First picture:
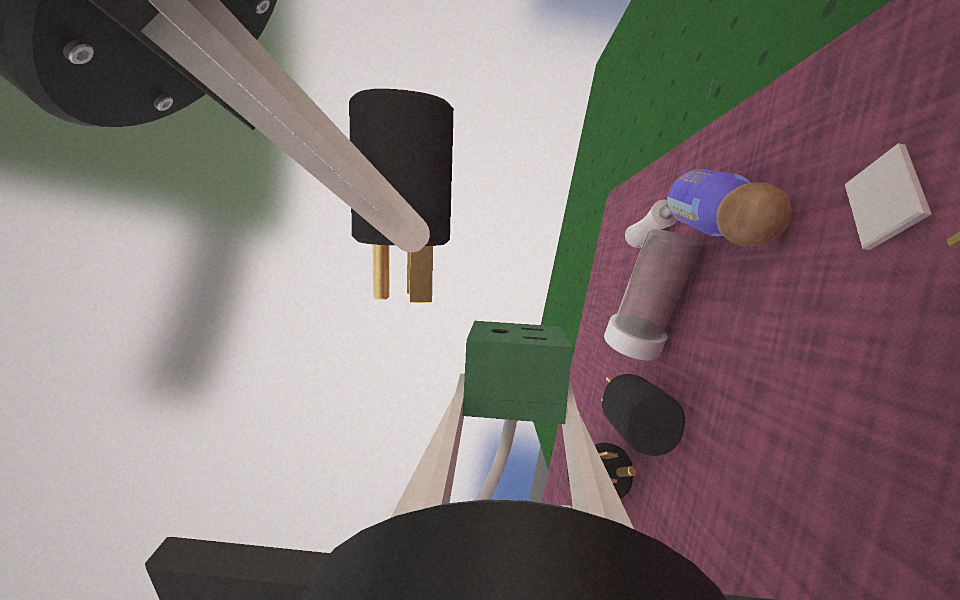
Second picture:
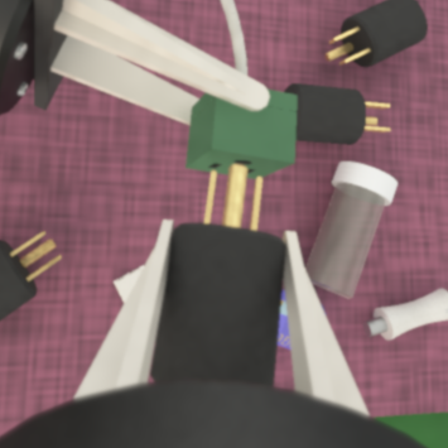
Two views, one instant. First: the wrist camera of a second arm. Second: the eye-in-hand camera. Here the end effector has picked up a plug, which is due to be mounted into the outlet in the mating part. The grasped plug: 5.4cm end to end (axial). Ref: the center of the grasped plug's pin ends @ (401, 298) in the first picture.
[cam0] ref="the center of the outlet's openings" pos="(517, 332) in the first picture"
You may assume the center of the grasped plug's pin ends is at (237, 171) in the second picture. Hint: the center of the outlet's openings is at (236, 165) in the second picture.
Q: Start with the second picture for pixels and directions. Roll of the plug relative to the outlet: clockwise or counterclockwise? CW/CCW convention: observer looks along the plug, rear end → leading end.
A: counterclockwise
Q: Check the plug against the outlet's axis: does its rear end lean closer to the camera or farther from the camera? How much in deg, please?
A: 1° closer
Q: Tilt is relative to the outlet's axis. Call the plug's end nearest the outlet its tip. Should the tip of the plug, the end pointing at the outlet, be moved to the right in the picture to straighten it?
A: No
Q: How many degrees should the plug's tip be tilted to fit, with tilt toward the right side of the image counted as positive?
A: -3°
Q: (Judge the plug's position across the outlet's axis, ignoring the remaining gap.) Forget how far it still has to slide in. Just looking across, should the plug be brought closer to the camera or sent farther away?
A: farther away
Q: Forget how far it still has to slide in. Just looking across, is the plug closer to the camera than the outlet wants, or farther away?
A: closer
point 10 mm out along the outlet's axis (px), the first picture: (520, 302)
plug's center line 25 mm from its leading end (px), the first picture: (401, 212)
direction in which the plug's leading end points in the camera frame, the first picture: [-0.04, 0.98, 0.21]
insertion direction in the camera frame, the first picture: [-0.05, 0.99, 0.15]
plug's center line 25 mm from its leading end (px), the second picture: (225, 265)
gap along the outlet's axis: 10.9 mm
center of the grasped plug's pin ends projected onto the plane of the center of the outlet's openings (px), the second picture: (240, 133)
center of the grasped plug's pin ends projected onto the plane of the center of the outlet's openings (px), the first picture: (400, 333)
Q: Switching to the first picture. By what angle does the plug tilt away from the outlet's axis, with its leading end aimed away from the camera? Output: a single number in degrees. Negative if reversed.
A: 3
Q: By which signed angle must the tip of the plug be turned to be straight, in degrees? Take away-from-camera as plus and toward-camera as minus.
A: -3°
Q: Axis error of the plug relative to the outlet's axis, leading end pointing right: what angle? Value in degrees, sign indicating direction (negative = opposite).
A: 1
